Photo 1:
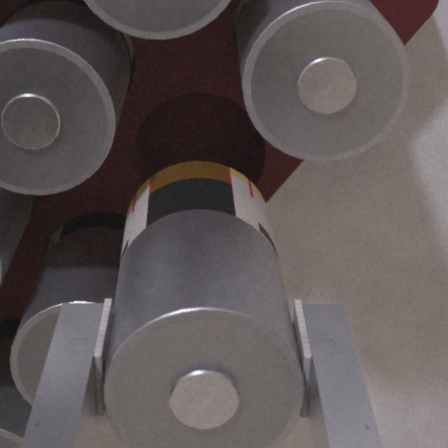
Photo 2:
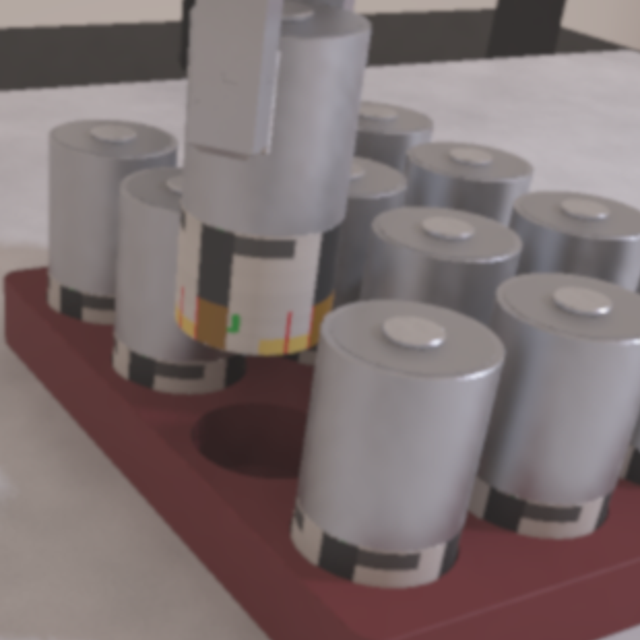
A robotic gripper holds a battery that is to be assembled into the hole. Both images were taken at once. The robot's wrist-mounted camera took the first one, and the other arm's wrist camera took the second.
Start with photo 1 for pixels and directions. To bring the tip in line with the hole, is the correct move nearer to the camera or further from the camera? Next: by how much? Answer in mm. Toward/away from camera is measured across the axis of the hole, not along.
6 mm nearer
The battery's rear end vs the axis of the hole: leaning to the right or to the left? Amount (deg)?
1 degree right
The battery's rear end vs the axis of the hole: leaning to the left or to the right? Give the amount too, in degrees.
1 degree right
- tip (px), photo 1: (198, 226)
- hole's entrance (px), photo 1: (199, 155)
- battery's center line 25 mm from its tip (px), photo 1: (200, 282)
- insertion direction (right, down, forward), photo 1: [0.00, -0.35, 0.94]
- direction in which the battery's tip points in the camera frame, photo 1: [-0.03, -0.35, 0.93]
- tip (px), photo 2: (251, 320)
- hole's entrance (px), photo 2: (266, 439)
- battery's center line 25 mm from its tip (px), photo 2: (262, 206)
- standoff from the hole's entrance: 27 mm
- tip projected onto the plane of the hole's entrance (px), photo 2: (239, 431)
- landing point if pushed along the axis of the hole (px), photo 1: (198, 179)
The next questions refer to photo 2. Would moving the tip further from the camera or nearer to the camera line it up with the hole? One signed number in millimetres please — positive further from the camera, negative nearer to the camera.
-2
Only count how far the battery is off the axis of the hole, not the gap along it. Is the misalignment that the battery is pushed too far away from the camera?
Yes
